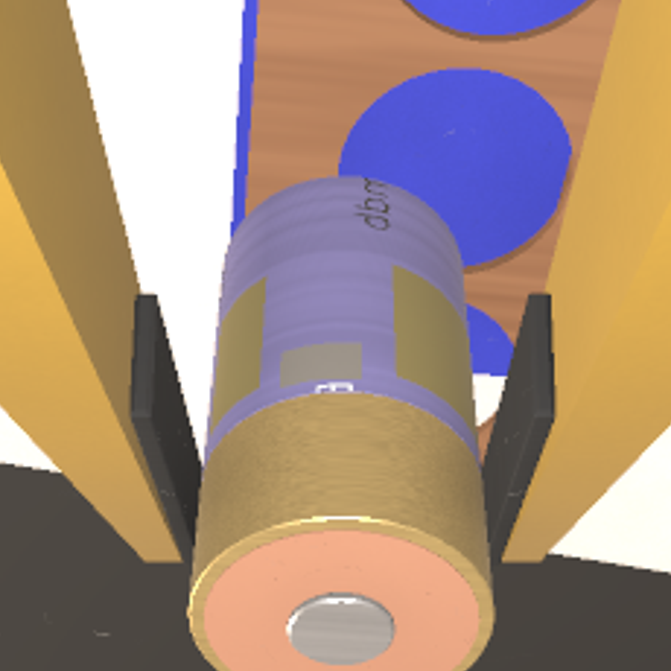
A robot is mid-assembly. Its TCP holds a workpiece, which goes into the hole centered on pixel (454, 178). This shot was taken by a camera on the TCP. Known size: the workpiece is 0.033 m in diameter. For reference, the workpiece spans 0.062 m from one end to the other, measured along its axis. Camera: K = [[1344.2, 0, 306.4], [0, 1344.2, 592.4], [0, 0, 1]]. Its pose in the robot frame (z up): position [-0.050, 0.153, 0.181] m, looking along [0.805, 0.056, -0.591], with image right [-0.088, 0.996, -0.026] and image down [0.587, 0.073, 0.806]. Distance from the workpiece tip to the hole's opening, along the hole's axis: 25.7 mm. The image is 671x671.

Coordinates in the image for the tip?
(342,280)
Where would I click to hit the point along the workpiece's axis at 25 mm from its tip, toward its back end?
(341,402)
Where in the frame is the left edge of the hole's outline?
(337,186)
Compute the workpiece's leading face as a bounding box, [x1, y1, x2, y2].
[223, 174, 462, 373]
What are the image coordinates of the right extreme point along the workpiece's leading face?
(462,272)
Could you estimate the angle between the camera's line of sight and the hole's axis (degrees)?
32.7°
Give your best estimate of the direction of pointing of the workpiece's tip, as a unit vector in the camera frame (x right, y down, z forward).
[0.02, -0.76, 0.65]
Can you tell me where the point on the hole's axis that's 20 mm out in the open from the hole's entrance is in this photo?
(462,258)
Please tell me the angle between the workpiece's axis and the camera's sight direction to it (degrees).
36.4°
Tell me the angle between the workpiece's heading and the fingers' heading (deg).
65.8°
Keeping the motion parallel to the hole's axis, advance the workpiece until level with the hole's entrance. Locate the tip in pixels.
(342,176)
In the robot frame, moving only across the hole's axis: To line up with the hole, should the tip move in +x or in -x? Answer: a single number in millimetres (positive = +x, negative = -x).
-1.2
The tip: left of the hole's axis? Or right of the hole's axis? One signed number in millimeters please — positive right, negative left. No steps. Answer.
-16.7
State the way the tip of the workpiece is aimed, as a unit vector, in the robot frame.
[0.08, 0.00, -1.00]
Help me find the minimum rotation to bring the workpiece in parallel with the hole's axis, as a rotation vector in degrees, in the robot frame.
[0, 0, 0]
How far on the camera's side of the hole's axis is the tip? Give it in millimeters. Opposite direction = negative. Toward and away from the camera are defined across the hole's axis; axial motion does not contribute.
+1.8
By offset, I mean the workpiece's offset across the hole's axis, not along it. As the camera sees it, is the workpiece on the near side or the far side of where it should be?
the near side
